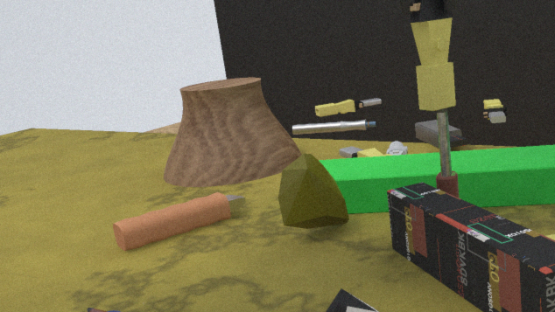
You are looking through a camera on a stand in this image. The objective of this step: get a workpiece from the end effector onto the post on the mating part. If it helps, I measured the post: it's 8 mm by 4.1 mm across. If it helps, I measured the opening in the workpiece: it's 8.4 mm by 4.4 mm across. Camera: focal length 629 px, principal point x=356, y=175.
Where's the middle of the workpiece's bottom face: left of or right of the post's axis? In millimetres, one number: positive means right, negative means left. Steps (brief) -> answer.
Bottom at x=437, y=107, post at x=442, y=111
Gap along the axis ≈ 1.6 mm
Pushed straight on, it lands at x=437, y=111
Its miss has a component of 4.2 px left
Scale that way ≈ 2.33 px/mm
Offset = 4.2 / 2.33 = 1.8 mm
Final answer: -1.8
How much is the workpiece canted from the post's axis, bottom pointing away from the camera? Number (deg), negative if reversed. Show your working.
If it were straight, the workpiece would be seen about 80° from end-on
It's seen about 80° from end-on
Its back end leans 80 - 80 = 0°
Final answer: 0
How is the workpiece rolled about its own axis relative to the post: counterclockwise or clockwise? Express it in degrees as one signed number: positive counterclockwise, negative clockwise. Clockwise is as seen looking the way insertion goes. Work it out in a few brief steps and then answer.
Across its bottom, its midline runs from x=425, y=110 to x=449, y=104
Matched to the post, that would run from x=434, y=110 to x=440, y=104
So it's rolled about 38° clockwise
Final answer: -38
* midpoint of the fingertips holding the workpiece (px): x=428, y=12
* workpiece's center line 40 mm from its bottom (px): x=430, y=12
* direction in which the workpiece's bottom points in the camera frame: [0.11, 0.96, 0.27]
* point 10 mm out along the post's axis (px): x=440, y=88
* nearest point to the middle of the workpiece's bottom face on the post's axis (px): x=441, y=107
